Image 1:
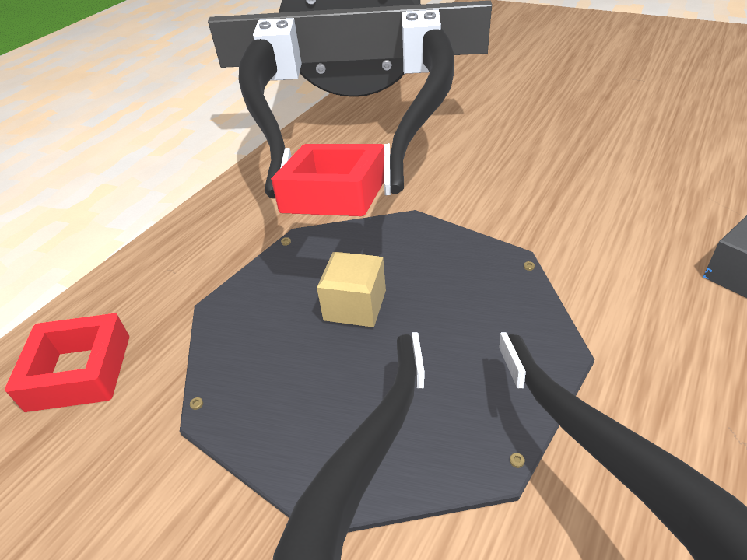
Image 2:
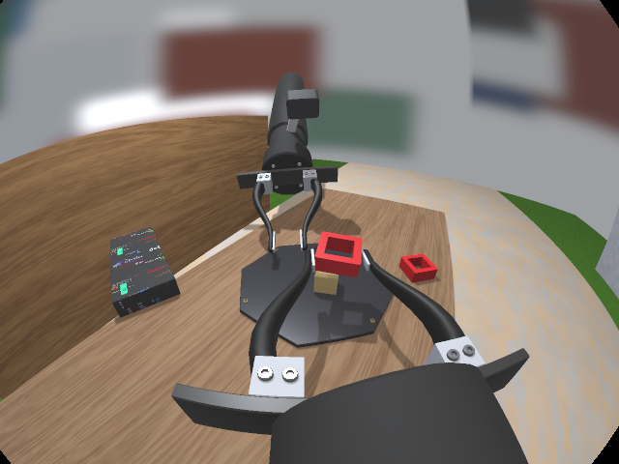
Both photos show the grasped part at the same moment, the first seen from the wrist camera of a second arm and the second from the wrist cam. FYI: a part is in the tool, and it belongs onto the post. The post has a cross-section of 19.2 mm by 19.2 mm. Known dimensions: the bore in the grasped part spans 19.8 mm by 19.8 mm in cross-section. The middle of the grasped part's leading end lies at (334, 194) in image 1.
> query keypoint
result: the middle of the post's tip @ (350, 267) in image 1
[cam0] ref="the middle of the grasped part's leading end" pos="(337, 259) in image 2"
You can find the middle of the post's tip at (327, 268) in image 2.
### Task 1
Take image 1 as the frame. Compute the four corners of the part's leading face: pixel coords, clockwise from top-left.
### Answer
(309, 174), (387, 176), (364, 217), (277, 213)
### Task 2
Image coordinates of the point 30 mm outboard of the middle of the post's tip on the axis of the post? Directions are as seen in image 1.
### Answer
(340, 197)
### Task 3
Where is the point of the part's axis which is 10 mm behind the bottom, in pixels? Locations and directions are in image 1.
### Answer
(330, 167)
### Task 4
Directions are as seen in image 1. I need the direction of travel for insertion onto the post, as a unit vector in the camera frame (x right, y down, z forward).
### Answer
[0.07, 0.73, 0.68]
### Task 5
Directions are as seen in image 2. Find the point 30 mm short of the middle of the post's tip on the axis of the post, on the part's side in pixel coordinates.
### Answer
(330, 237)
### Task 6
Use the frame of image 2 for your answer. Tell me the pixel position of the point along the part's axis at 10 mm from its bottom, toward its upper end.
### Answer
(339, 249)
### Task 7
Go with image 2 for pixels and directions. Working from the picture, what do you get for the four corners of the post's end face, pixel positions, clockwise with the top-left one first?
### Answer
(320, 262), (337, 264), (336, 275), (317, 273)
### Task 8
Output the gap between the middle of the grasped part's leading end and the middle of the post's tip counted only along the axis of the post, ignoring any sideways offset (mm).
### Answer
20.1 mm
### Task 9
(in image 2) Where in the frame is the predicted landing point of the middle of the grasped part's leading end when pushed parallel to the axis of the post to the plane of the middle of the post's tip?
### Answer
(335, 281)
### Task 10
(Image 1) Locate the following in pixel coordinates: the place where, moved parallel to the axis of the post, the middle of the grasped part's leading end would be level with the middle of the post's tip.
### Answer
(341, 238)
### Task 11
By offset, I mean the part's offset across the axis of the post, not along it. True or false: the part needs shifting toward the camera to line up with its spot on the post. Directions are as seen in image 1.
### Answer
True
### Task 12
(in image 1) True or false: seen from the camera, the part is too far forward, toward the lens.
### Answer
False
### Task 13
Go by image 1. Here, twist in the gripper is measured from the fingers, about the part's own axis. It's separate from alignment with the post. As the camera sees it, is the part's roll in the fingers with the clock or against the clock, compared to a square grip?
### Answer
with the clock
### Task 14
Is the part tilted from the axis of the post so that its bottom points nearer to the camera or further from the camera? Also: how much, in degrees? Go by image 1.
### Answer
nearer, 8.3°
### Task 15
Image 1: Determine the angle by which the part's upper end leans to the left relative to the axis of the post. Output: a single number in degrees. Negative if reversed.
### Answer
0.7
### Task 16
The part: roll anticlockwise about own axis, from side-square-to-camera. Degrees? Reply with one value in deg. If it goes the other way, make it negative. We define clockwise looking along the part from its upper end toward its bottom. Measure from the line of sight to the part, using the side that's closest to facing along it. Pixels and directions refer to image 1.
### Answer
-22.5
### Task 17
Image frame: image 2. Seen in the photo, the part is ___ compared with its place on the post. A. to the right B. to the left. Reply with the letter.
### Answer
A
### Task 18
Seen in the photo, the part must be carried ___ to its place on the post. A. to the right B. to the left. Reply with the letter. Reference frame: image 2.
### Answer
B
